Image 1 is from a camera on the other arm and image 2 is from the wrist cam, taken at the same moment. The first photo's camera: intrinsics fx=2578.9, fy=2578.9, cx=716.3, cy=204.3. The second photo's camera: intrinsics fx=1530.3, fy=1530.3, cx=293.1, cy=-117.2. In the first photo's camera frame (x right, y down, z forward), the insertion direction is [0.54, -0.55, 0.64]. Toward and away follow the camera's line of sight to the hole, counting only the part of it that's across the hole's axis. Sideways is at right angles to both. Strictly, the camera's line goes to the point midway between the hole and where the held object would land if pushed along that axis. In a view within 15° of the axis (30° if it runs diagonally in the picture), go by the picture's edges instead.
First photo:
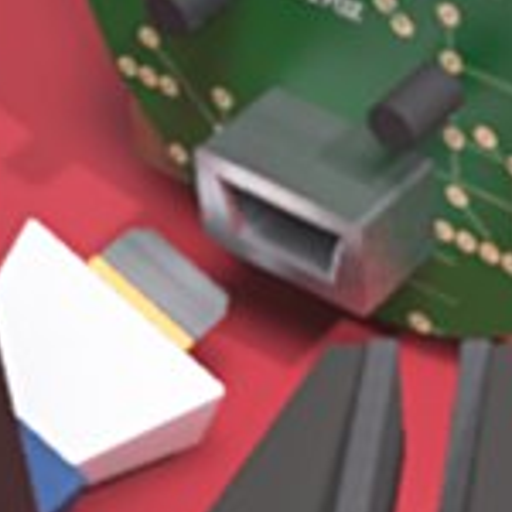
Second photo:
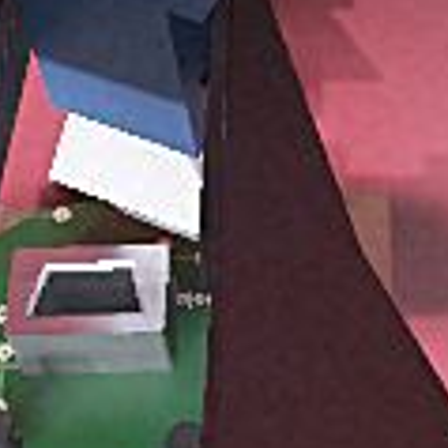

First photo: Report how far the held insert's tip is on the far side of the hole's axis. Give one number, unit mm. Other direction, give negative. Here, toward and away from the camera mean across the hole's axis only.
11.7
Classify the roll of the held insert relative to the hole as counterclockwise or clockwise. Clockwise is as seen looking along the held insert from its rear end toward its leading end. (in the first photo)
Clockwise
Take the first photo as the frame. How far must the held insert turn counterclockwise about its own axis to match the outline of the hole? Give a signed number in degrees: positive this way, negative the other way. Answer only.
24
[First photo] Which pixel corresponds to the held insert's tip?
(185, 273)
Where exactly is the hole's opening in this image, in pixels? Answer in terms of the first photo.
(281, 232)
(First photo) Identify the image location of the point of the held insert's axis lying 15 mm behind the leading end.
(67, 373)
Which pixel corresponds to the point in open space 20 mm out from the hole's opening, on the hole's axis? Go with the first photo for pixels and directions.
(123, 370)
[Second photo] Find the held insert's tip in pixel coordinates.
(168, 214)
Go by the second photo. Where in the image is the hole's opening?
(87, 289)
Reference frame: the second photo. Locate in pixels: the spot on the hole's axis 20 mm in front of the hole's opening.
(54, 199)
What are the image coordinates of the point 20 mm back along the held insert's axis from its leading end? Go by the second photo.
(144, 118)
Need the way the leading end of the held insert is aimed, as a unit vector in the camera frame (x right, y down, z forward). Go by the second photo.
[0.07, 0.67, 0.74]
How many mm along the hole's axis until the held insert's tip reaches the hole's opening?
2.9 mm
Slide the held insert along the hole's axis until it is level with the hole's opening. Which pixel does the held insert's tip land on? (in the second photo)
(171, 226)
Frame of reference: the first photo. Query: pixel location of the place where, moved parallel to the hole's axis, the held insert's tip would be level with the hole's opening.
(206, 254)
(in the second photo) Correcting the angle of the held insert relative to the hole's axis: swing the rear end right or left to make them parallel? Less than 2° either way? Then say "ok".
ok
